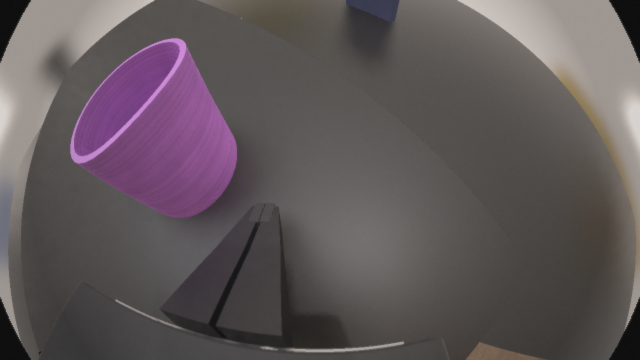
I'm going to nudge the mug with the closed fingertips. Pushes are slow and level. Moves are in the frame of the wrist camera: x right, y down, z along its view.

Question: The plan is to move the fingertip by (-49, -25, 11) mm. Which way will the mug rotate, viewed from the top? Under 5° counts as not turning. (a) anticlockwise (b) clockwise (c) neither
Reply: c

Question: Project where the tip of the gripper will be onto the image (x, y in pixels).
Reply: (201, 173)

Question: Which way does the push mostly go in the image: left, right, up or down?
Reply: left

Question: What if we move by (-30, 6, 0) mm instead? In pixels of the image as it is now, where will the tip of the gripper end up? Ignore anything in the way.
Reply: (219, 225)

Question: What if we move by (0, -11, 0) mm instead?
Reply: (267, 197)

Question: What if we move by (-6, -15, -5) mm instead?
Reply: (253, 190)

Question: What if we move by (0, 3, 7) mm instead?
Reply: (270, 220)
